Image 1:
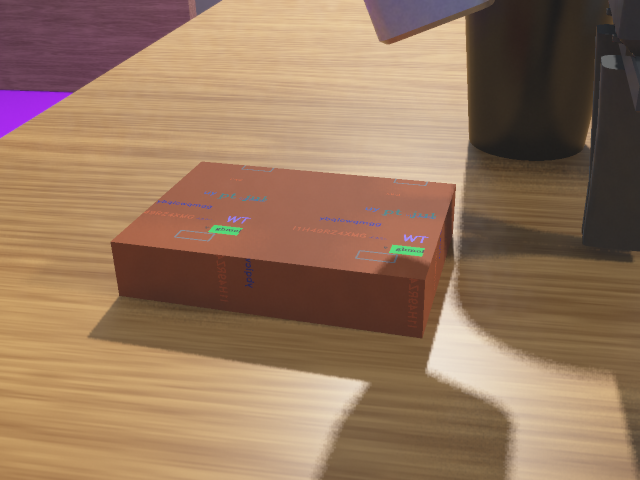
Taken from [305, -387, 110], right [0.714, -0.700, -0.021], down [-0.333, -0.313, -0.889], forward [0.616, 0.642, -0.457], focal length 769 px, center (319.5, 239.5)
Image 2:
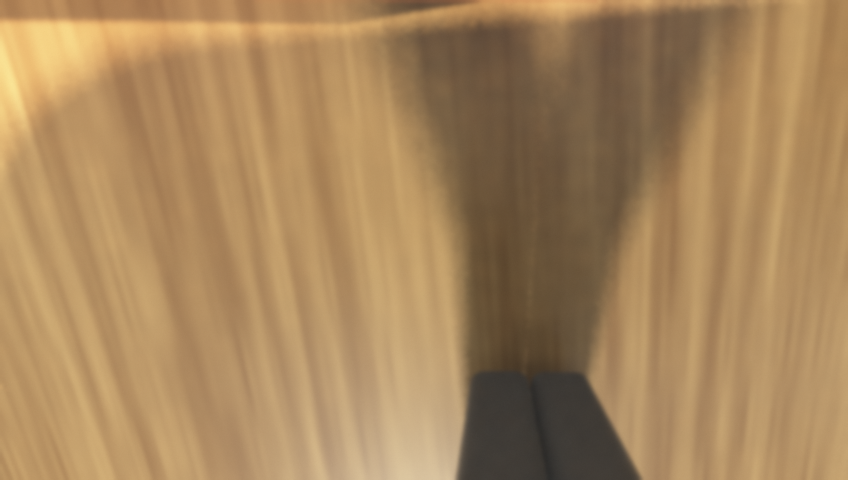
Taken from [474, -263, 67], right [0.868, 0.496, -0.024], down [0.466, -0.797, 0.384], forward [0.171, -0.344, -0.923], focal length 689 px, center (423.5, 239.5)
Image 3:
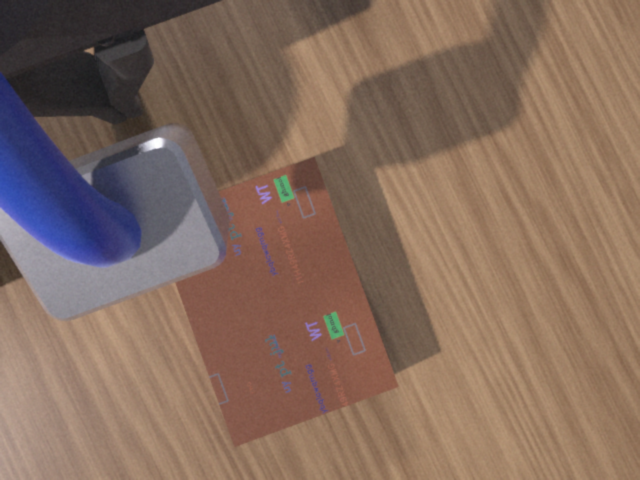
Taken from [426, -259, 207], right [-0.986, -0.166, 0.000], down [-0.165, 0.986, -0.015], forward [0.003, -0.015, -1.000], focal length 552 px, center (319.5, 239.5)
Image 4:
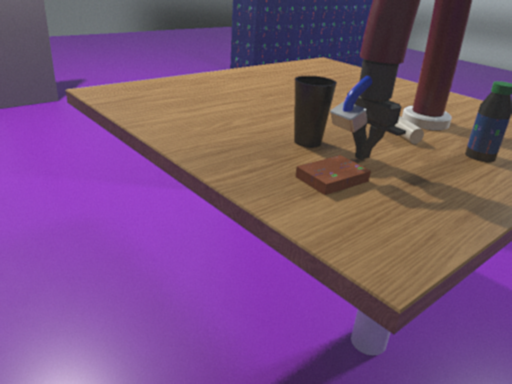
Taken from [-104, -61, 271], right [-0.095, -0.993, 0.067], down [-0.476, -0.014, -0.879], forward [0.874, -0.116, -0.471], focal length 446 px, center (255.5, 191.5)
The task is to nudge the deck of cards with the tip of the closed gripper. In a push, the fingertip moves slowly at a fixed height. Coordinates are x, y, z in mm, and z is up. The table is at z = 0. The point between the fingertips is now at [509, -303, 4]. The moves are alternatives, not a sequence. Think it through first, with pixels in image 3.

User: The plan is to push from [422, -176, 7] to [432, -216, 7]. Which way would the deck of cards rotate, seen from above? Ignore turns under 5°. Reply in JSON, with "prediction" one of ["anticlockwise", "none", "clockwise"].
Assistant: Center of mass: [276, 299]
Path: [291, 478] to [282, 361]
The line of the push goes through the center of mass.
That leaves almost no lever to turn it.
Answer: {"prediction": "none"}

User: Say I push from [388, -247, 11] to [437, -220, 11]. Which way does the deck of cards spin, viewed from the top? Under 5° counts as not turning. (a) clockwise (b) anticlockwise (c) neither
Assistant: Center of mass: [276, 299]
Path: [419, 298] to [270, 352]
Looking along the push, its line passes 17 mm left of the center of mass.
Pushing on the left turns it clockwise.
Answer: a

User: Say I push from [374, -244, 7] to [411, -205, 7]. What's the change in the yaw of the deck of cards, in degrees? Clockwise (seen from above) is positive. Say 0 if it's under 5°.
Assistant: Center of mass: [276, 299]
Path: [453, 311] to [334, 402]
Looking along the push, its line passes 43 mm left of the center of mass.
Pushing on the left turns it clockwise.
Answer: 32
